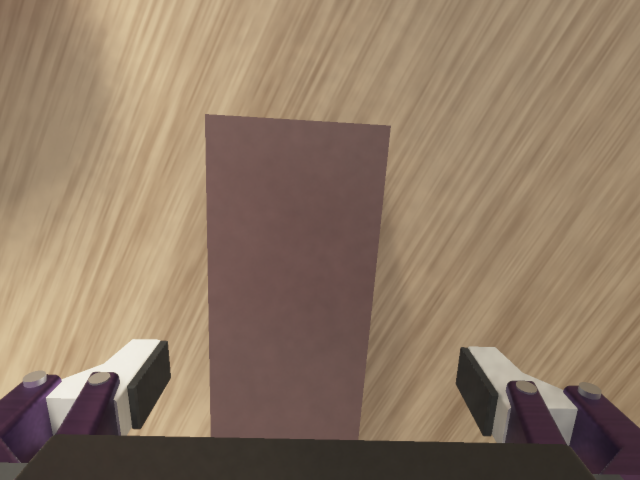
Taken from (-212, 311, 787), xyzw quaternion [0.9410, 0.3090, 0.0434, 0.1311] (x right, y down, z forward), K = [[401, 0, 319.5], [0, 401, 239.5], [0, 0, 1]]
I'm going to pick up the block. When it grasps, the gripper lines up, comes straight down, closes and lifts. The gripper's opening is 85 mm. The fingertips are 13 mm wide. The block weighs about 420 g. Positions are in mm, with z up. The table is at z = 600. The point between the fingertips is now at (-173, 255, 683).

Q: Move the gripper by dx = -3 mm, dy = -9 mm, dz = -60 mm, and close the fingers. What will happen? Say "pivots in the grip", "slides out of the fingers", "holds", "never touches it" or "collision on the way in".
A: holds

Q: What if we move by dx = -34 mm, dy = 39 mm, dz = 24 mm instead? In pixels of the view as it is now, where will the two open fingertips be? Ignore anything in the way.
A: (78, 201) and (497, 211)

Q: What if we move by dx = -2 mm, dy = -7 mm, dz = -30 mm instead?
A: (183, 324) and (413, 329)
